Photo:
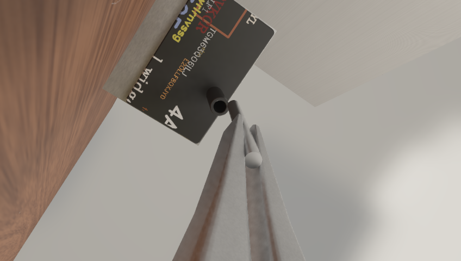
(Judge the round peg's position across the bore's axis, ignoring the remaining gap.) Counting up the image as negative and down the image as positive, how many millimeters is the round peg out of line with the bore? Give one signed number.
-7.1 mm
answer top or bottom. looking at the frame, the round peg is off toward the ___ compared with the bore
top
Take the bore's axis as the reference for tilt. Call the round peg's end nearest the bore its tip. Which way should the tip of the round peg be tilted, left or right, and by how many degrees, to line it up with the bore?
Left, 2 degrees
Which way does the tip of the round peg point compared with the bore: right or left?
Right
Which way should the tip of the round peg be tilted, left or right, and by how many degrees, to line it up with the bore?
Left, 2 degrees
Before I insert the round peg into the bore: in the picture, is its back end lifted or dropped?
Dropped
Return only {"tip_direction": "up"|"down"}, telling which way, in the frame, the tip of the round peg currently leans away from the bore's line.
{"tip_direction": "up"}
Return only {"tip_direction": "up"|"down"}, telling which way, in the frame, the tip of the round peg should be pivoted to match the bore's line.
{"tip_direction": "down"}
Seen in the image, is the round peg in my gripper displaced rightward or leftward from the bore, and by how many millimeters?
Rightward, 4.8 mm
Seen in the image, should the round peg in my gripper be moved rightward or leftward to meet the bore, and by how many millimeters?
Leftward, 4.8 mm
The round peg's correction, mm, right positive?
-4.8 mm
